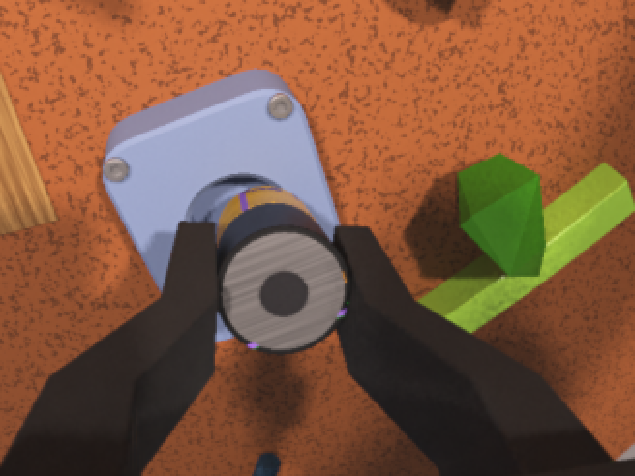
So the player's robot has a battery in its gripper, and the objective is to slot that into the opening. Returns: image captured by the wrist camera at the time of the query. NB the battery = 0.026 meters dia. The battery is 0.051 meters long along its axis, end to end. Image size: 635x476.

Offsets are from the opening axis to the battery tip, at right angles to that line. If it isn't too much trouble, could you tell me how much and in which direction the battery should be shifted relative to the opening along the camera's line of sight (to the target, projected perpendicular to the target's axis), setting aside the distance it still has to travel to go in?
1.7 mm toward the camera

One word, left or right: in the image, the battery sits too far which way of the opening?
right

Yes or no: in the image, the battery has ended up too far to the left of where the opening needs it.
No

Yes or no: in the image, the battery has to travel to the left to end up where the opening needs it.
Yes

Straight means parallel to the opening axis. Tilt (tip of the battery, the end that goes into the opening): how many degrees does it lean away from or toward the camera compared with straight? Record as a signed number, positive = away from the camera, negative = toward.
19°
